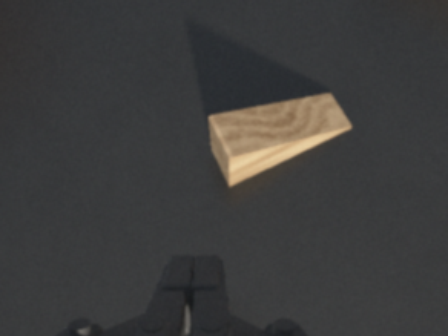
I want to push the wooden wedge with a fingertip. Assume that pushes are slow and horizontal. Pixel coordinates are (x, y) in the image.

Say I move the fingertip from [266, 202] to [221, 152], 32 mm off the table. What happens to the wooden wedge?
It slides, and turns clockwise by about 20° (seen from above).
